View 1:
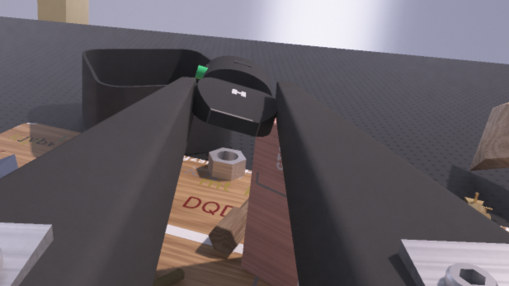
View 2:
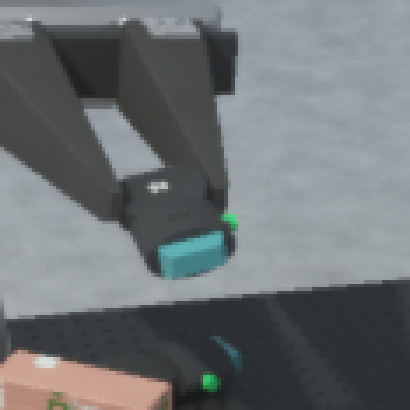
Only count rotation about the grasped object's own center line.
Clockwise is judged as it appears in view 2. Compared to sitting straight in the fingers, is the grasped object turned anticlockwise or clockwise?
Anticlockwise
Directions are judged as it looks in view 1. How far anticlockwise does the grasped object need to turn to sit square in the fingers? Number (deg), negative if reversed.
14
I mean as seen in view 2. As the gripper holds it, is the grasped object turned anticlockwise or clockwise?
Anticlockwise
